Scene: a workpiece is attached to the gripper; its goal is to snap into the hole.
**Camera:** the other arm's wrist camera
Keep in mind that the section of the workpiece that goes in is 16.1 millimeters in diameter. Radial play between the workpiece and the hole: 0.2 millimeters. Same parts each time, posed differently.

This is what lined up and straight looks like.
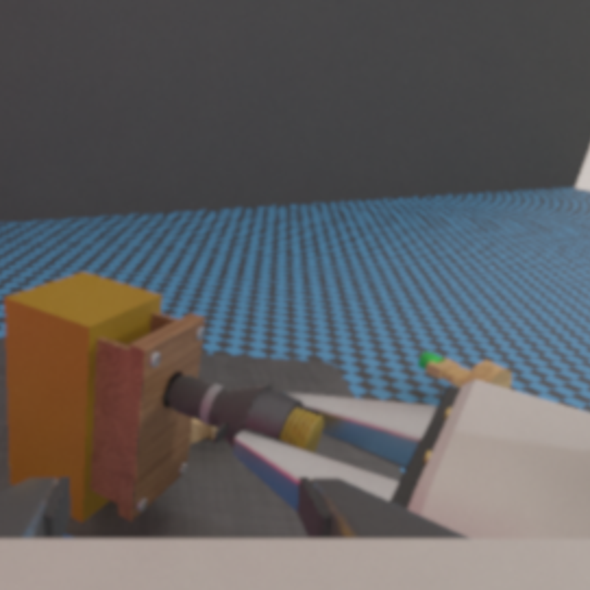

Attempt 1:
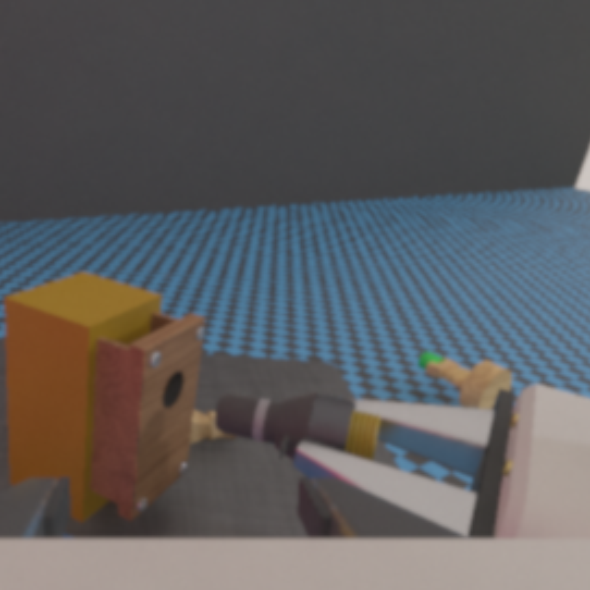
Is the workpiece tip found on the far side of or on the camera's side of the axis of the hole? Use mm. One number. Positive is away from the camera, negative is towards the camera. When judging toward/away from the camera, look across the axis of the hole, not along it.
-1
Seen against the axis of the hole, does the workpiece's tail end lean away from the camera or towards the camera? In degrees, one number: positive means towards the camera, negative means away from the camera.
-6
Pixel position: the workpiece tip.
(219, 411)
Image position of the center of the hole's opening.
(173, 389)

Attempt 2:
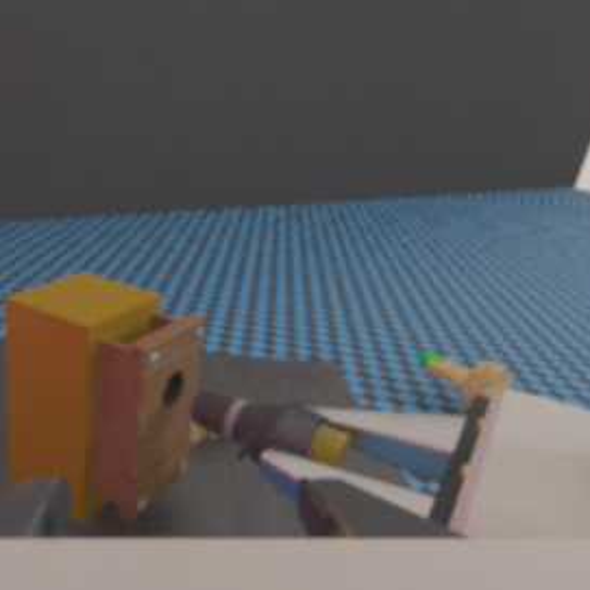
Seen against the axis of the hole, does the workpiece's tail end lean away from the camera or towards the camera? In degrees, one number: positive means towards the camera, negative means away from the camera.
1
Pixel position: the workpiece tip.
(199, 405)
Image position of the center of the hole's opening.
(173, 389)

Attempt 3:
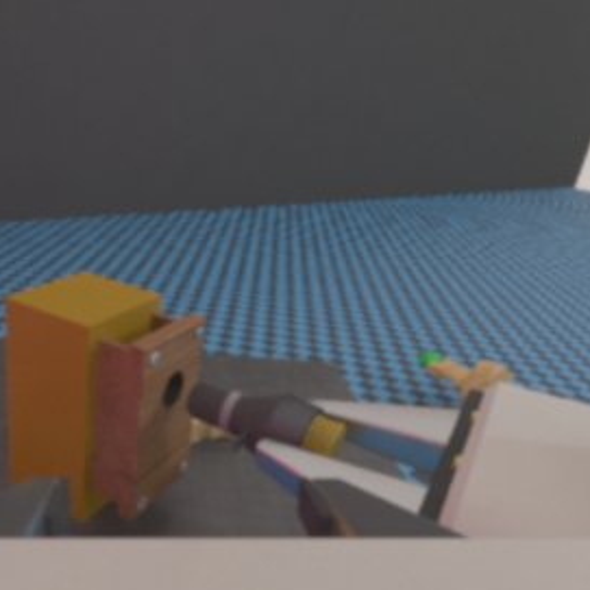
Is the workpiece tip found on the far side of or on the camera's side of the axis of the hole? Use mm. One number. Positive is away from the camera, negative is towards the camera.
0
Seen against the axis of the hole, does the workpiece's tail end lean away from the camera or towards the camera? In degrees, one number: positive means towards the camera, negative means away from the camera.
0
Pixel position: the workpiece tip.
(194, 397)
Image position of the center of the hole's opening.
(173, 389)

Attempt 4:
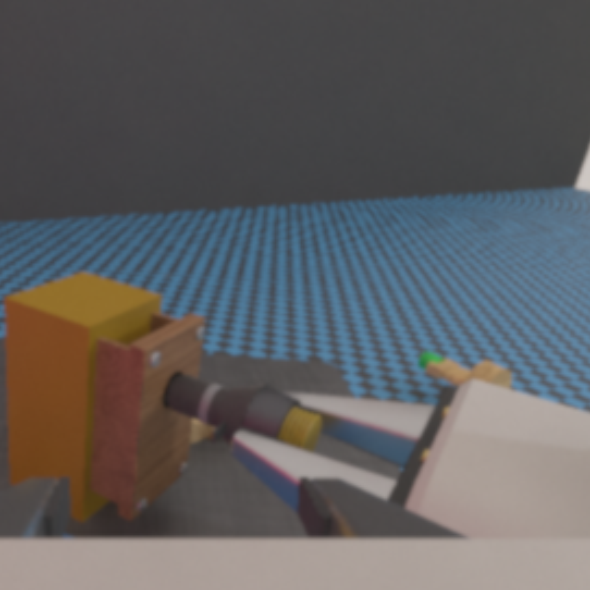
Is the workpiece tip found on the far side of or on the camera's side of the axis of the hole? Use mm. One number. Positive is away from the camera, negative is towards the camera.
0
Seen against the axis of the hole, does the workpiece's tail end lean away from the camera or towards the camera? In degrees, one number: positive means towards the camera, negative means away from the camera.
0
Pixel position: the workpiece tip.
(175, 390)
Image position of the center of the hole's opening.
(173, 389)

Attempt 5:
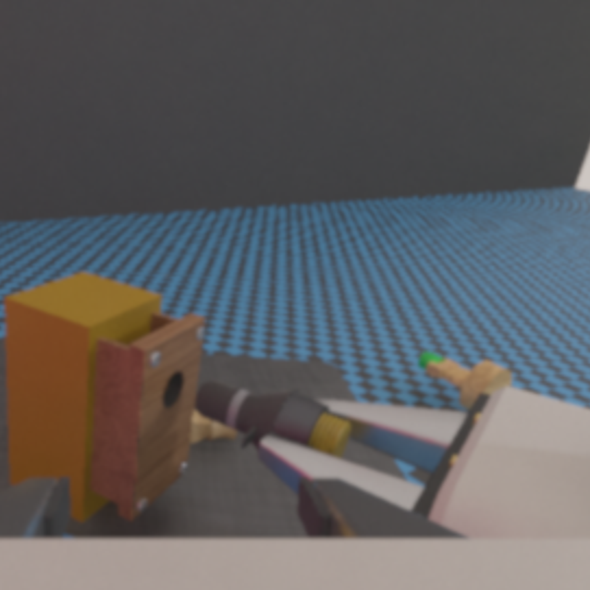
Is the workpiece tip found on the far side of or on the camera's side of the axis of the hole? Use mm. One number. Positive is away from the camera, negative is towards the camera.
6
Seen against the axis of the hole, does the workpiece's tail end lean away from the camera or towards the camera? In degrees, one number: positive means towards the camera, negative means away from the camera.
0
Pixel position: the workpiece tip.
(202, 396)
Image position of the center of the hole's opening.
(173, 389)

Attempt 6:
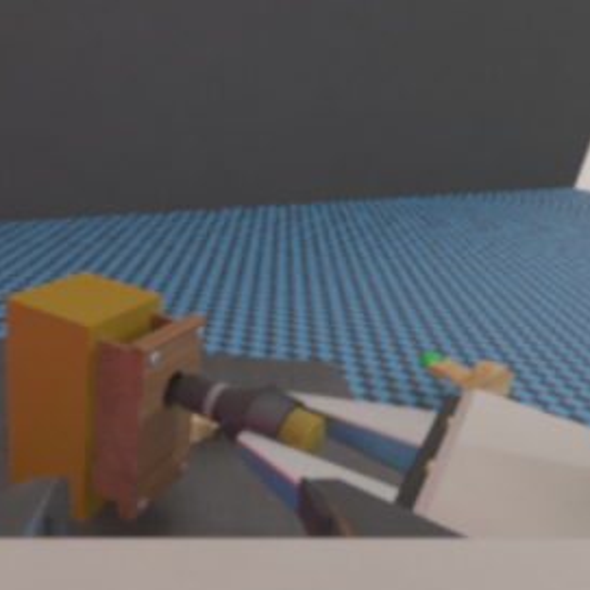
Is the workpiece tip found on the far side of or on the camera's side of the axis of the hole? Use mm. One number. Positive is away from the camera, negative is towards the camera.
5
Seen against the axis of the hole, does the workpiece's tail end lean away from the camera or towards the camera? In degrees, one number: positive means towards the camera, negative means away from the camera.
5
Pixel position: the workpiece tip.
(184, 388)
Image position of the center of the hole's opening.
(173, 389)

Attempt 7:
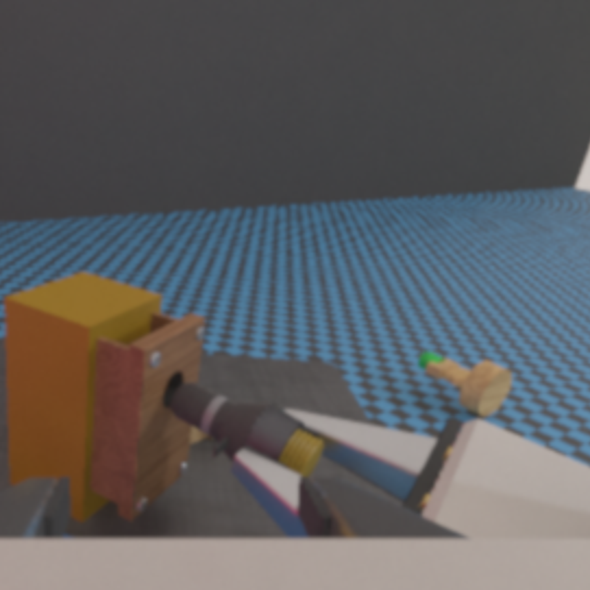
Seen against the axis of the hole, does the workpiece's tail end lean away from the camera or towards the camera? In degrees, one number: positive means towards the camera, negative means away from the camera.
-2
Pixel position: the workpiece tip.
(179, 397)
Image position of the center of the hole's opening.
(173, 389)
